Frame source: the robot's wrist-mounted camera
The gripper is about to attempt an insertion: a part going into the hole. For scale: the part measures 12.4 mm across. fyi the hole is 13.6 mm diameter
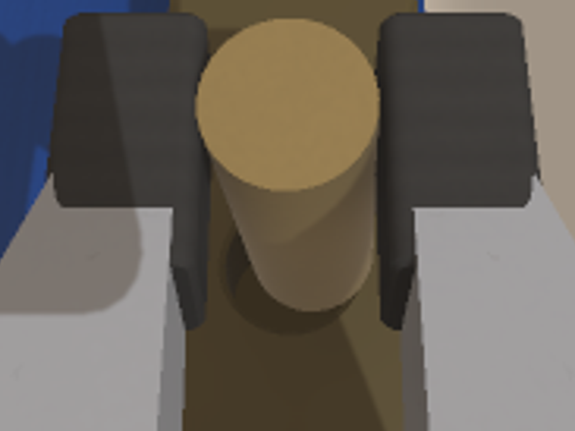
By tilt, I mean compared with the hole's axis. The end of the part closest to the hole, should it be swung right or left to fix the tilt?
It should be swung left.

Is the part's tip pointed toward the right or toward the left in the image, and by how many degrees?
Toward the right, 2.0°

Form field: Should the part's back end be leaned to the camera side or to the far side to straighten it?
The back end should be leaned 6.0° to the far side.

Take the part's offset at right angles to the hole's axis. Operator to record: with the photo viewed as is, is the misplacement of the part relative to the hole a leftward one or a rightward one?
Rightward

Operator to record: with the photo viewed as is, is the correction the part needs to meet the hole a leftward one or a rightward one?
Leftward
